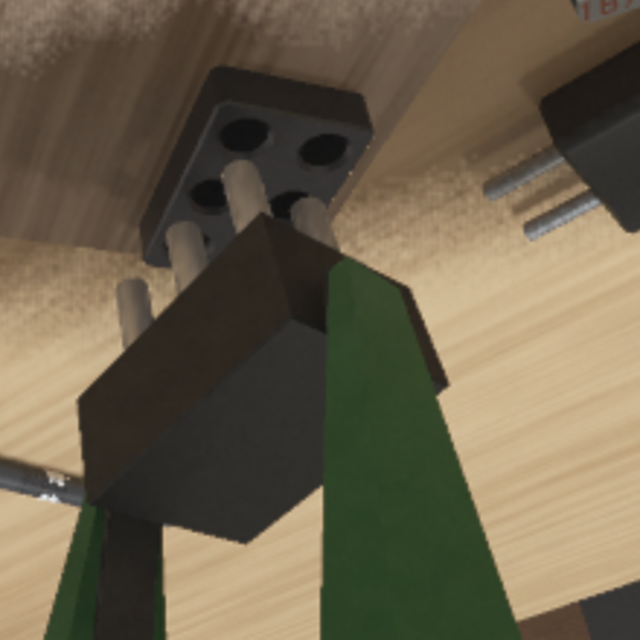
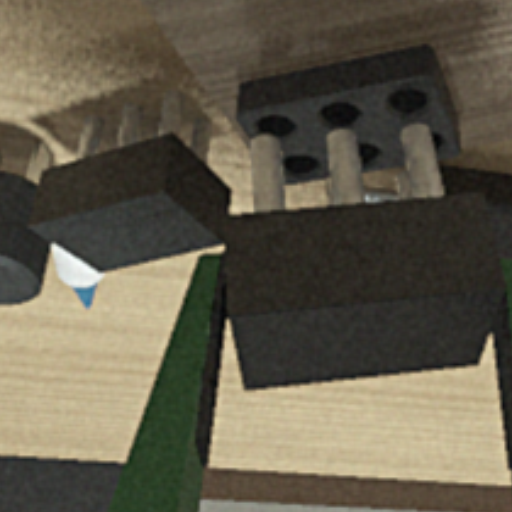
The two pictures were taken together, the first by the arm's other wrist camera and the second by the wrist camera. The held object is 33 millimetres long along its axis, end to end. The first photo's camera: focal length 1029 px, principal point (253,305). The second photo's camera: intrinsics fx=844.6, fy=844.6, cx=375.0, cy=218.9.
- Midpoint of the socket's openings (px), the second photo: (351,137)
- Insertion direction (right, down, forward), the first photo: [-0.14, -0.81, 0.56]
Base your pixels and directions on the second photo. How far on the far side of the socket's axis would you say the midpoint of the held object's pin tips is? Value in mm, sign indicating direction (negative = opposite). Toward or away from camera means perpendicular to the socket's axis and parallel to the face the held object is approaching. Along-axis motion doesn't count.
-7
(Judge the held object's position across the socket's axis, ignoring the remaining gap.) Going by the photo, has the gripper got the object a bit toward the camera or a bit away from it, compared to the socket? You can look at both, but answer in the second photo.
A bit toward the camera, 7 mm.
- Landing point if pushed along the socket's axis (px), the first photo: (209,193)
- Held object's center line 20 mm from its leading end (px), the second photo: (355,266)
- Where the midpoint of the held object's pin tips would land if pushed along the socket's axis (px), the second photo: (341,112)
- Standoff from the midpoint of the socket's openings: 10 mm
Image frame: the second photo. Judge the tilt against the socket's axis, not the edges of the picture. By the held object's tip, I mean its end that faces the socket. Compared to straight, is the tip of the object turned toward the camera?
No
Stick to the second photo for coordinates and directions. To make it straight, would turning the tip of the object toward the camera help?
Yes
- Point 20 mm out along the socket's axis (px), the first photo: (273,315)
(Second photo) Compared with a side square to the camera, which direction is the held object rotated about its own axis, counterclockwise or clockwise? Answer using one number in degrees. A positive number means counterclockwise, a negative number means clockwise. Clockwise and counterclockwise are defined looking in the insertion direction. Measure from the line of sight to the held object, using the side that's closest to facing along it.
-6
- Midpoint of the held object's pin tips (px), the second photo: (340,162)
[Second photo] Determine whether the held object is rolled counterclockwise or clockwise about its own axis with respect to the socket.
Clockwise
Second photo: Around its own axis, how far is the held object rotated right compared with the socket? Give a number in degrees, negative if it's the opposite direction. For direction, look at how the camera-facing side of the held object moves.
20
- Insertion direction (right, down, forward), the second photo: [0.00, -0.85, 0.52]
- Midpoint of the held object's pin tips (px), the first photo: (218,250)
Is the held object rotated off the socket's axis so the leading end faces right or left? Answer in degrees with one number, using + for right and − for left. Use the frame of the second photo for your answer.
-8
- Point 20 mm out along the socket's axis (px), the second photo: (349,234)
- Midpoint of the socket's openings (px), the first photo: (253,203)
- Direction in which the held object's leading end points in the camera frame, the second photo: [-0.14, -0.82, 0.55]
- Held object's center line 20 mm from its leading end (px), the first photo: (245,361)
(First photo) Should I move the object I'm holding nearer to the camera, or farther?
I should move it farther.
